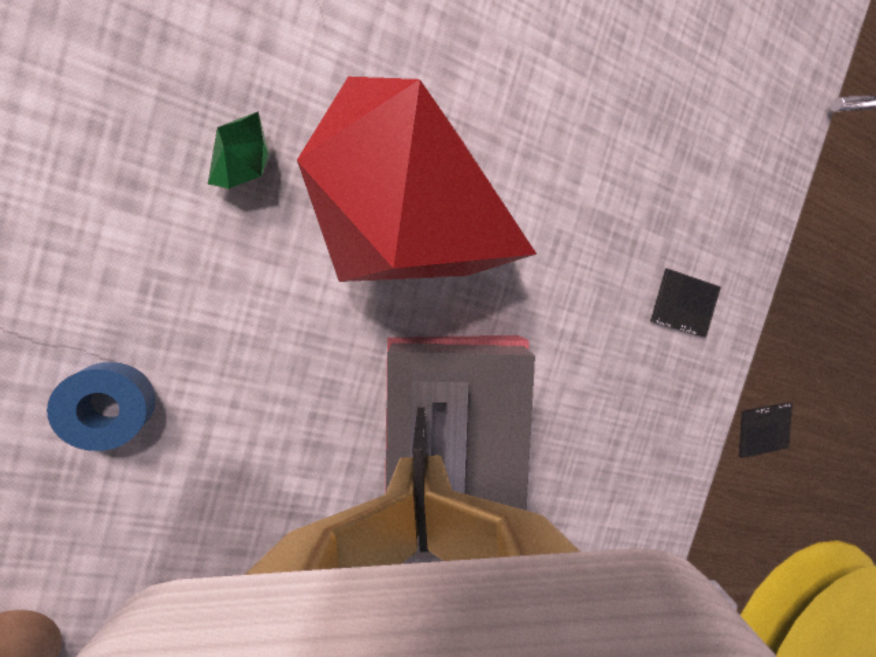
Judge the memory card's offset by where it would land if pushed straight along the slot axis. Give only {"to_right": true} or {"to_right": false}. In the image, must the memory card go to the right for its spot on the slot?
{"to_right": true}
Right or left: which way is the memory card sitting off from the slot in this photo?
left
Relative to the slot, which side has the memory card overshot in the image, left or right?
Left
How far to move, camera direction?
2.2 mm away from the camera.
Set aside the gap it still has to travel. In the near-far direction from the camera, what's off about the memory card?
It's too near the camera.
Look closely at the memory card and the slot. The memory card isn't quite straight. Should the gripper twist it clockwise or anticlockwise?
clockwise
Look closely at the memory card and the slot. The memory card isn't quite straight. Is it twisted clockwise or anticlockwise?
anticlockwise
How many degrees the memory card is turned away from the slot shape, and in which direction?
5° counterclockwise
